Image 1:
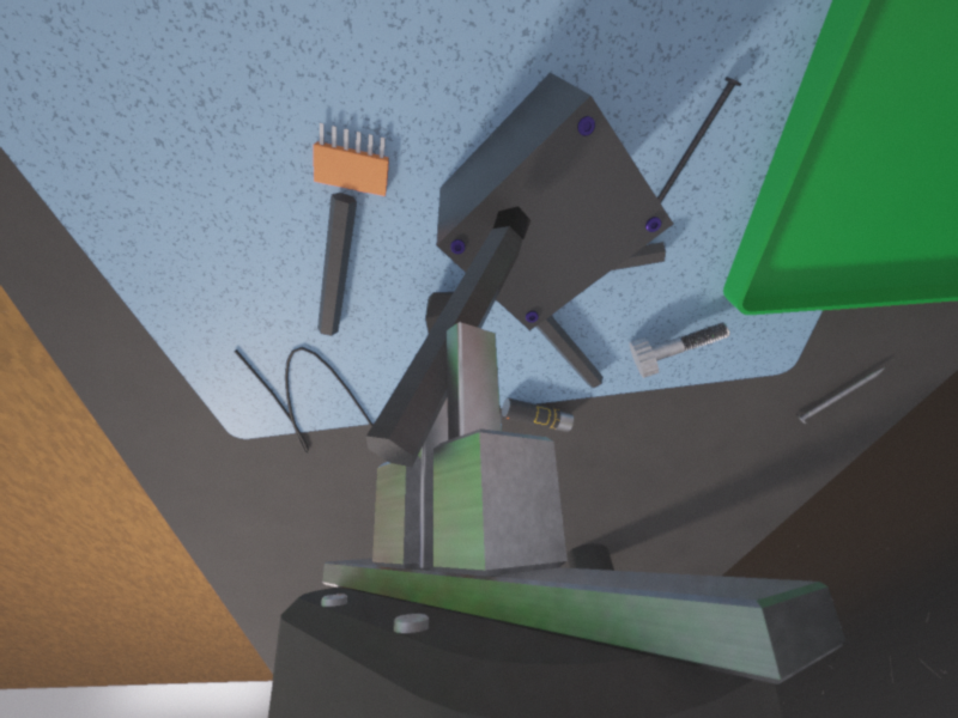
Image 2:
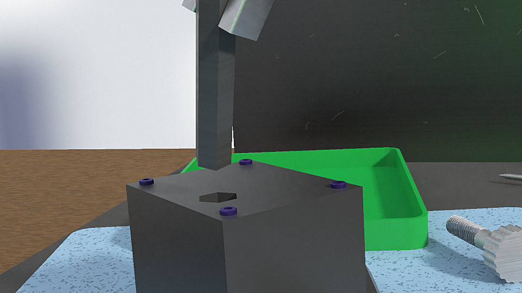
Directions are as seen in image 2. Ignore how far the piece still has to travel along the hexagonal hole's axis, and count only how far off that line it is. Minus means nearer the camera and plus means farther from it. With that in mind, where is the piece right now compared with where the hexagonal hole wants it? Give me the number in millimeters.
-3.3 mm
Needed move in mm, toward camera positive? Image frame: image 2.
-3.3 mm
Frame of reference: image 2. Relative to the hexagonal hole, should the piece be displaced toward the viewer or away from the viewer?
Away from the viewer
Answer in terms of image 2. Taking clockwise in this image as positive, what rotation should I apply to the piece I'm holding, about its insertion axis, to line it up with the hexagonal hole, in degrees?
+6°
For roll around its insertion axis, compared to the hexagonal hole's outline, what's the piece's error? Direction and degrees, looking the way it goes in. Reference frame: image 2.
Counterclockwise 6°
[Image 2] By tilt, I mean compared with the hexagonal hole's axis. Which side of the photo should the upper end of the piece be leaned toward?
The left.
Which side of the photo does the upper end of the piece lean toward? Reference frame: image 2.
The right.
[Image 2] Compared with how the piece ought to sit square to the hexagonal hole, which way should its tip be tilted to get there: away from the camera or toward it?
Toward it
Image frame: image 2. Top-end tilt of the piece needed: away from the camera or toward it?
The top end needs tilting 25° away from the camera.
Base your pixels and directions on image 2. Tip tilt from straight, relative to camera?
25° away from the camera.
